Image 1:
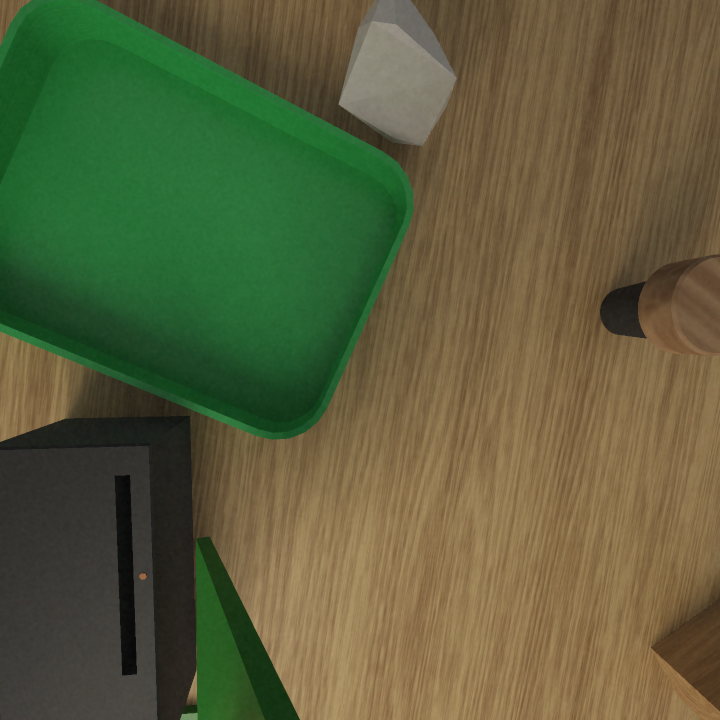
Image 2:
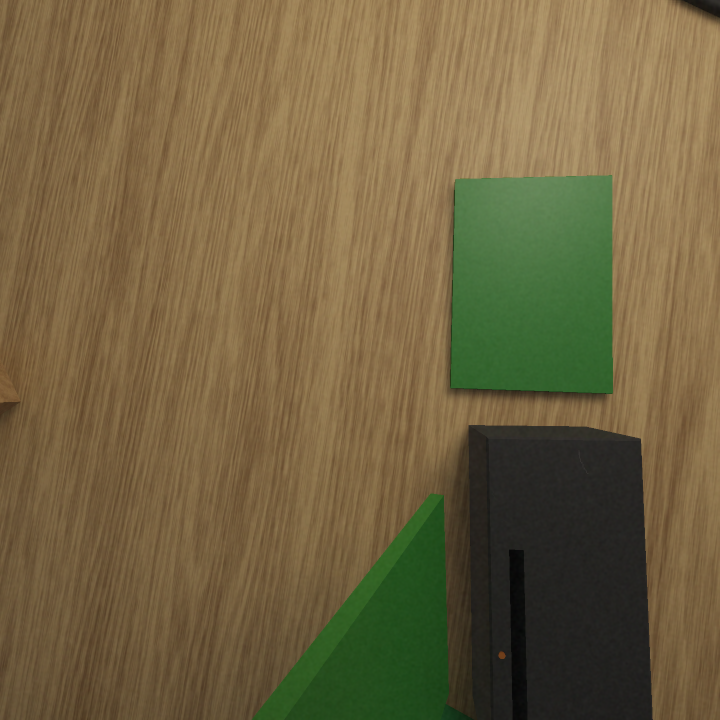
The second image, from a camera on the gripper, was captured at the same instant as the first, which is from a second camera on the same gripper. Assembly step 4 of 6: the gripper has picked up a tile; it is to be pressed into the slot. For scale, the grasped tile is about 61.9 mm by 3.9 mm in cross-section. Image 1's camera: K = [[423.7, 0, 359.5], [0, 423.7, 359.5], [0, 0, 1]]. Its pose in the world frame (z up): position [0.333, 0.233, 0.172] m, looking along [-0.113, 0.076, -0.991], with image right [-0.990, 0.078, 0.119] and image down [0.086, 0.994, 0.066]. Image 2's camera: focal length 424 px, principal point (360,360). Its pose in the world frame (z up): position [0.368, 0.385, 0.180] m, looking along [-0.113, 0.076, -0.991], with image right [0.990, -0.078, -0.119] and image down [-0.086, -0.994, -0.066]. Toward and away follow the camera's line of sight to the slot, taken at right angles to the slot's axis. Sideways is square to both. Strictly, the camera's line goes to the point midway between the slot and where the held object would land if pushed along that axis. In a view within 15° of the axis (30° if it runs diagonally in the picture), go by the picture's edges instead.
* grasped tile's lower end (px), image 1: (203,644)
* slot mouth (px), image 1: (126,576)
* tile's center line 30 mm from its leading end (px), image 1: (219,708)
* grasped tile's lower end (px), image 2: (440,594)
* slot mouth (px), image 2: (518,656)
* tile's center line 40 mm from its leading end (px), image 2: (387,705)
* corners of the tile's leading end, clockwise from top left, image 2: (430,492), (443,494), (449,693), (436,688)
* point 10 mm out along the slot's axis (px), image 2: (527,678)
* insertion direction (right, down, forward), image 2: [0.12, 0.07, 0.99]
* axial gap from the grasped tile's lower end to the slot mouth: 6 mm
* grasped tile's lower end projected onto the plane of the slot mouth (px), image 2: (438,585)
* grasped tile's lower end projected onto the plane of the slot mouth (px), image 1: (208,631)

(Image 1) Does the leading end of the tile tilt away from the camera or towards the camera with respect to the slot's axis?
away

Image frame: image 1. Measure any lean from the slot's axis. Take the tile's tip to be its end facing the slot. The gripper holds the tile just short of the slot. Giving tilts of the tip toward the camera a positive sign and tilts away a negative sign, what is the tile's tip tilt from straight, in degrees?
-18°

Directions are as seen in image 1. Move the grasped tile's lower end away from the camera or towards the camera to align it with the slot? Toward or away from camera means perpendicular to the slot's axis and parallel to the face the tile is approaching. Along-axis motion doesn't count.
towards

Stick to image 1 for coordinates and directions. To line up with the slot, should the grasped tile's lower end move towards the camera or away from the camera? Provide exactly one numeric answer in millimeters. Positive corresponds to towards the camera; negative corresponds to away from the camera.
+6

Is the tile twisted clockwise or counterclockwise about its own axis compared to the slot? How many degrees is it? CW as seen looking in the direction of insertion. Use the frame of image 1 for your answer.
0 degrees

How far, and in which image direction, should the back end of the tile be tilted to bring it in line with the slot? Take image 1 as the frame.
13° to the left

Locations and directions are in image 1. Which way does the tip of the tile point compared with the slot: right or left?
Left

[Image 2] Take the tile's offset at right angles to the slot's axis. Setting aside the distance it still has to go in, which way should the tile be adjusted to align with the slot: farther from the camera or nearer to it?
Farther

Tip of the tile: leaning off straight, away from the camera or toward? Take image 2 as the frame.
Toward

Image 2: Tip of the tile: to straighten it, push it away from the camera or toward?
Away

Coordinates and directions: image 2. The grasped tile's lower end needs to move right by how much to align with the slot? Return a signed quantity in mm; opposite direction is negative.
+17

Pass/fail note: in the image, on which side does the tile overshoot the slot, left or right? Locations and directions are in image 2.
Left
